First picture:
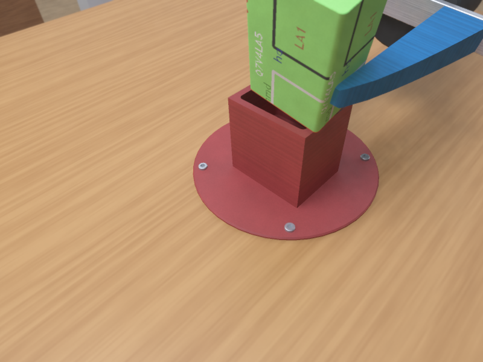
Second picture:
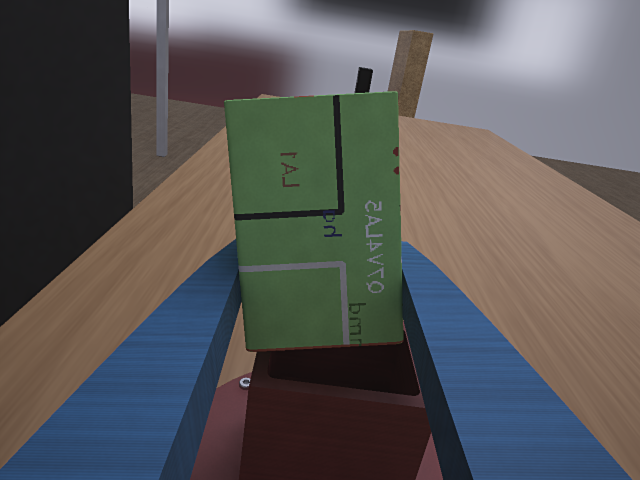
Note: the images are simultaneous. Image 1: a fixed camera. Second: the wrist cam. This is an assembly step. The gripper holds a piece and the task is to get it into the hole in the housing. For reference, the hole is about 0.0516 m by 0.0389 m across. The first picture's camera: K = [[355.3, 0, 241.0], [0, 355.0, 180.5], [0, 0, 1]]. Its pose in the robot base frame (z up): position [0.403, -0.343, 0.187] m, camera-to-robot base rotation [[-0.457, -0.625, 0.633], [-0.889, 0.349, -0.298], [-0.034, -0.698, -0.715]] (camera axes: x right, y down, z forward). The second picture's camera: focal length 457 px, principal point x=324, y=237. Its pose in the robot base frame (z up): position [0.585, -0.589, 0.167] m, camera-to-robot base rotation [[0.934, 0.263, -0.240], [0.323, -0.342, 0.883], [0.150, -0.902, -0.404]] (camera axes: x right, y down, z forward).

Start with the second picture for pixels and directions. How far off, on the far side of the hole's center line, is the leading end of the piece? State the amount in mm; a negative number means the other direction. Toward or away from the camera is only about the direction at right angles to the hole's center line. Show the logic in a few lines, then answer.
The second picture: tip at x=324, y=326, hole at x=342, y=349
The first picture: tip at x=301, y=91, hole at x=289, y=99
Let g be the gap along the axis, d the offset away from the second picture's camera, and s the offset to the right in the second picture
s ≈ -8.2 mm
In the second picture it looks 6.5 mm out along the axis: 0.8 g + 0.6 d + 0.02 s = 6.5
In the first picture it looks 5.2 mm out along the axis: 0.84 g - 0.39 d + 0.37 s = 5.2
Solving: g = 9.2 mm, d = -1.2 mm
So: -1.2
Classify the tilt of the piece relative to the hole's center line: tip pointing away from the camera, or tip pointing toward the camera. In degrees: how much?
12 degrees toward
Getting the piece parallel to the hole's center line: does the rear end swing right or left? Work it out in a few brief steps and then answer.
Tip at x=324, y=326
50 mm back along its center line: x=316, y=185
If it were straight, that would be at x=348, y=194
The difference has a component of 35.0 px left
At about 3.08 px/mm, that's 35.0 / 3.08 = 11.4 mm
Its rear end leans asin(11.4 / 50) = 13° that way, so its tip points right
So: Right
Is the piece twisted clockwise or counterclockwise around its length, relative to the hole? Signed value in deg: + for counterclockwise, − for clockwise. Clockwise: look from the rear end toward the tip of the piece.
1
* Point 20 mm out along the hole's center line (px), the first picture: x=291, y=69
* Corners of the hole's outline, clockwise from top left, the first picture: x=238, y=97, x=278, y=73, x=342, y=101, x=303, y=130
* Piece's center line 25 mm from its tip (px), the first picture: x=306, y=59
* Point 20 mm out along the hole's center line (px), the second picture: x=352, y=303
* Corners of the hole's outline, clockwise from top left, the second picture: x=278, y=310, x=404, y=327, x=421, y=397, x=265, y=377
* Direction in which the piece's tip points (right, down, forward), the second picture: [0.05, 0.98, 0.18]
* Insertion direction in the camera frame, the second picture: [-0.15, 0.90, 0.40]
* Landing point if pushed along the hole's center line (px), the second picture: x=320, y=347
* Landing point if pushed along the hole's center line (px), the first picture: x=300, y=104
